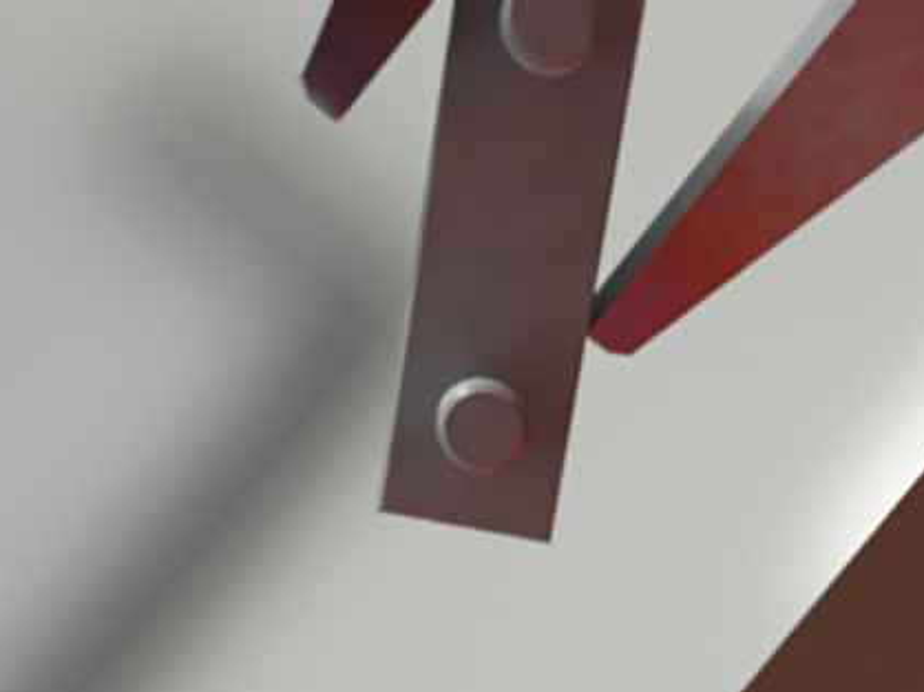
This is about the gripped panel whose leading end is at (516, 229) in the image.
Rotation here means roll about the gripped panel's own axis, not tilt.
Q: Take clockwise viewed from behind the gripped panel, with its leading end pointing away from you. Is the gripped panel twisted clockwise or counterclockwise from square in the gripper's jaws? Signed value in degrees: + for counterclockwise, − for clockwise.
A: -28.2
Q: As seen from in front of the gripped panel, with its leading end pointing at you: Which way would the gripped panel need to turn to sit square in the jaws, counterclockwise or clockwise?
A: Clockwise
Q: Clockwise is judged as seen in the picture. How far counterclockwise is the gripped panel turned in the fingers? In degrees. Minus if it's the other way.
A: 28.2
